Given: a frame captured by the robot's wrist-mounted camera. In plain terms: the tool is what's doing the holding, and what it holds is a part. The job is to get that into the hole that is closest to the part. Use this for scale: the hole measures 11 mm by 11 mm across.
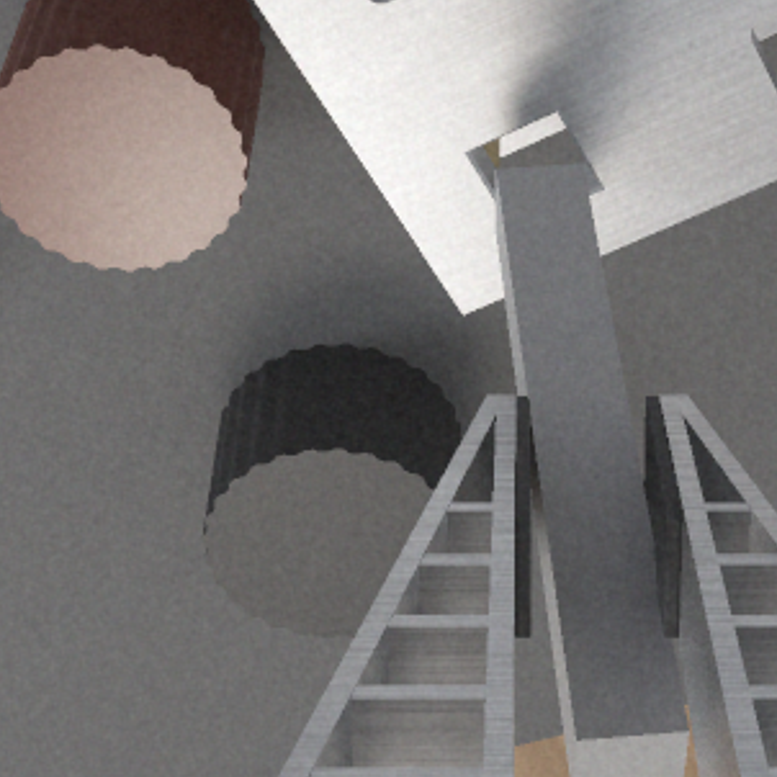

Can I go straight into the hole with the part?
No. Tilt the part's tail end 3.9 deg left and 9.6 deg closer to the camera, pivoting on its tip. Roll it 27.1 deg counterclockwise, as seen from its tail end. Then slide it straight in.
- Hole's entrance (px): [535, 170]
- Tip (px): [538, 198]
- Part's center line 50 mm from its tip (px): [596, 557]
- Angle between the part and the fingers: 28.9 deg
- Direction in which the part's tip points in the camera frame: [-0.10, -0.72, 0.69]
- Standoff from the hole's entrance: 6 mm
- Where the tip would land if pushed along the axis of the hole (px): [537, 170]
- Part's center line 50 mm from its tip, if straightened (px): [556, 499]
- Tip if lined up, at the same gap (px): [536, 199]
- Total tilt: 10.3 deg
